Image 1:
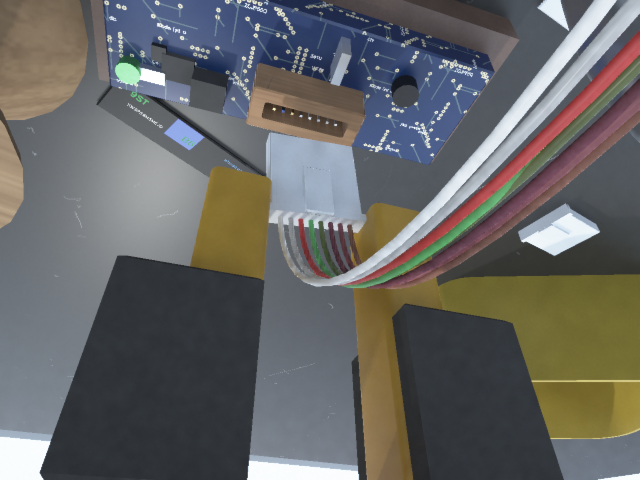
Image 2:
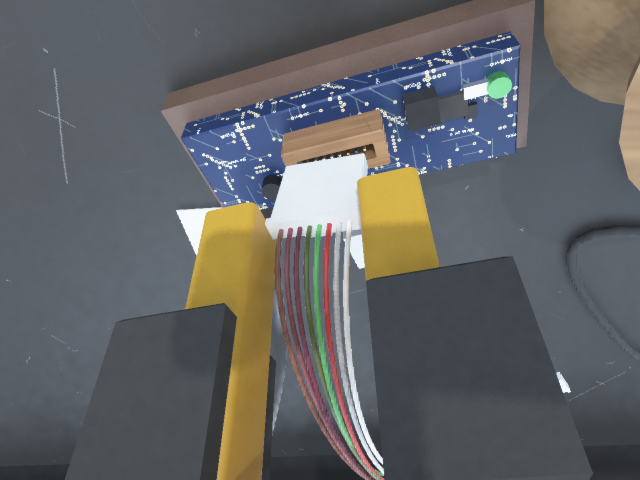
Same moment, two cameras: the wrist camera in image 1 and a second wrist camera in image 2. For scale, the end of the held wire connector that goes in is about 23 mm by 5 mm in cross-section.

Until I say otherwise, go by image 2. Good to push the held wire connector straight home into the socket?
No. Swing the held wire connector's tail end 7° right and 2° away from the camera, pivoting on its leading end. Move the held wire connector 3 mm right and 2 mm away from the camera. Then guide it straight in.

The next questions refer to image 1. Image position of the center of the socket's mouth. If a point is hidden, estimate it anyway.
[305, 120]

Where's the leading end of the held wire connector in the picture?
[309, 145]

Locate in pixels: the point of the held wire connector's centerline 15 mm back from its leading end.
[313, 189]

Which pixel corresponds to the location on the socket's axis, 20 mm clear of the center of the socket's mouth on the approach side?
[303, 173]

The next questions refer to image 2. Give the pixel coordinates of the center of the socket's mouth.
[336, 159]

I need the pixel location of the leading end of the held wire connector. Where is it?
[326, 166]

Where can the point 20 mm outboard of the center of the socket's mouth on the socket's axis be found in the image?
[337, 206]

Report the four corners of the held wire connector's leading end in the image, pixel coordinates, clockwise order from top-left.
[285, 165], [364, 152], [368, 167], [291, 179]

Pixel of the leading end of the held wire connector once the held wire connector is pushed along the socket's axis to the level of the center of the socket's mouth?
[326, 153]

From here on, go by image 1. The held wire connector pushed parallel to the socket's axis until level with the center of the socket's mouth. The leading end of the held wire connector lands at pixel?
[309, 130]
